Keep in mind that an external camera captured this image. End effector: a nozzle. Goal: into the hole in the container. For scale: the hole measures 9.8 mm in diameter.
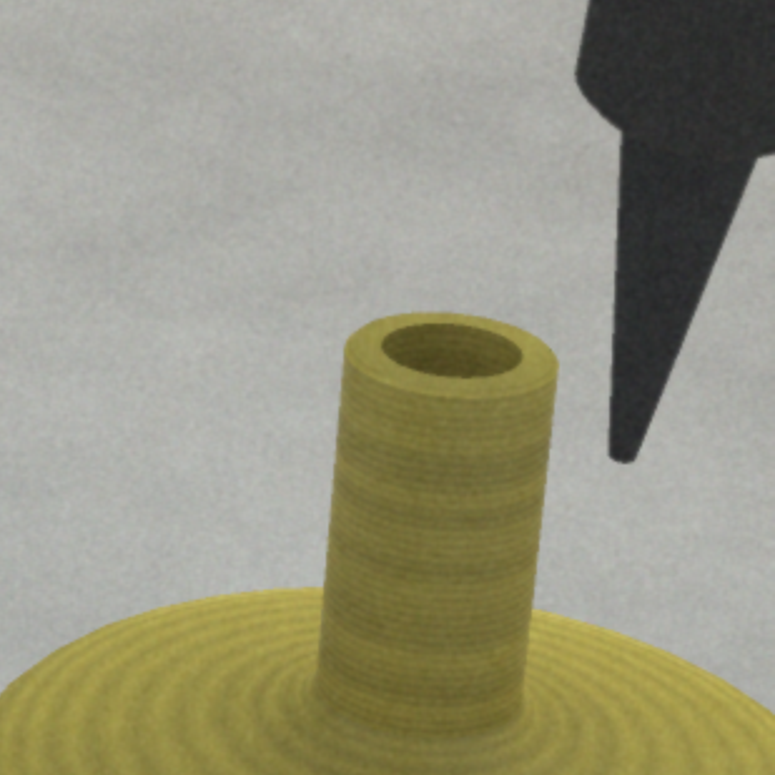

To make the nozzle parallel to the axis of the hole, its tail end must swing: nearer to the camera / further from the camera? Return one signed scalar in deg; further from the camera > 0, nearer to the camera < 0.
10
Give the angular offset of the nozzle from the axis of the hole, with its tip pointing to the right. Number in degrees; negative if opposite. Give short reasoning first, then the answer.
Tip at (622, 455)
30 mm back along its center line: (712, 38)
If it were straight, that would be at (675, 1)
The difference has a component of 38.0 px to the right
At about 17.09 px/mm, that's 38.0 / 17.09 = 2.2 mm
Its tail end leans asin(2.2 / 30) = 4° that way, so its tip points to the left
Answer: -4
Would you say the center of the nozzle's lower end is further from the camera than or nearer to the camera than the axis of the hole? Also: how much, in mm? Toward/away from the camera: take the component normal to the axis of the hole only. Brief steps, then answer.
Tip at (622, 455), hole at (451, 350)
Gap along the axis ≈ 3.5 mm
Pushed straight in, it lands at (616, 505)
Its miss has a component of 137.0 px nearer to the camera
Scale that way ≈ 5.94 px/mm
Offset = 137.0 / 5.94 = 23.1 mm
Answer: 23.1 mm nearer
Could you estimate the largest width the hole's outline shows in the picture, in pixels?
142
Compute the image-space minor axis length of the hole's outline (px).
53
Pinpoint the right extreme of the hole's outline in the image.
(522, 357)
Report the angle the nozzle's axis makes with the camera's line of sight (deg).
57
